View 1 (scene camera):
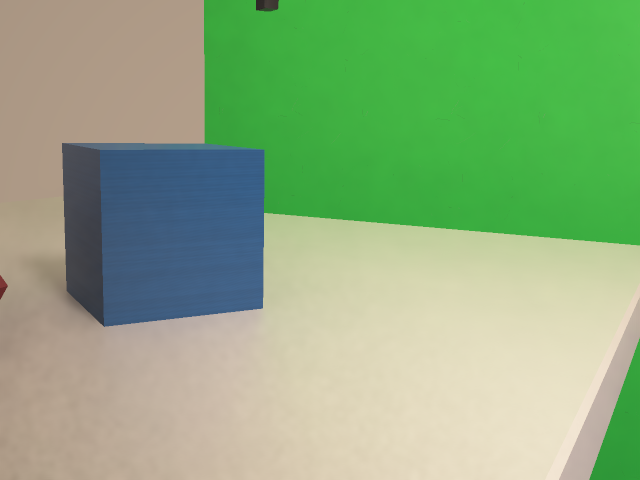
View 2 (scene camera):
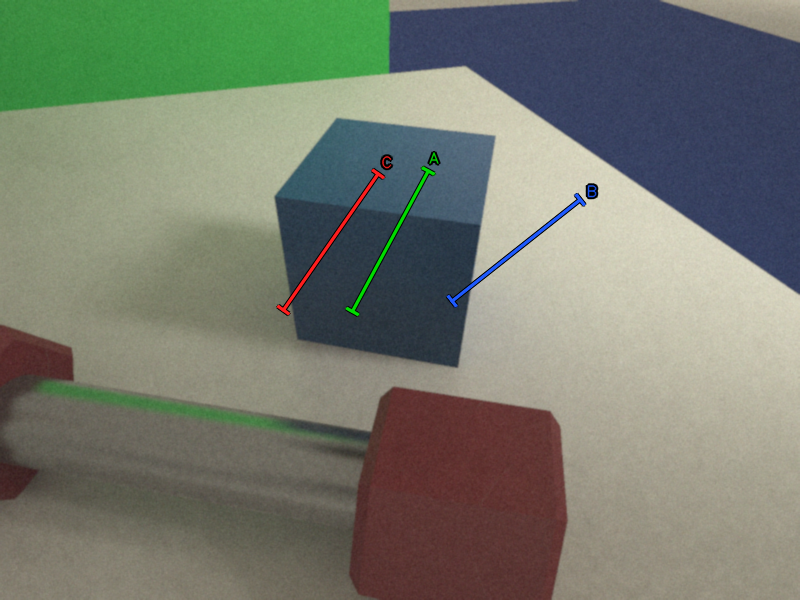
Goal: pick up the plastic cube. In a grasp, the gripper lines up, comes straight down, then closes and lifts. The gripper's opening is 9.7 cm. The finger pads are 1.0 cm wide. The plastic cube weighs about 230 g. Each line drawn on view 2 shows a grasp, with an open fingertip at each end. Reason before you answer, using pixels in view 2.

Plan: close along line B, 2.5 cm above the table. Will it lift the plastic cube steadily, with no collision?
Open fingertips: (452, 301) and (580, 199)
Way in: a finger hits the plastic cube at (476, 215).
Answer: No.
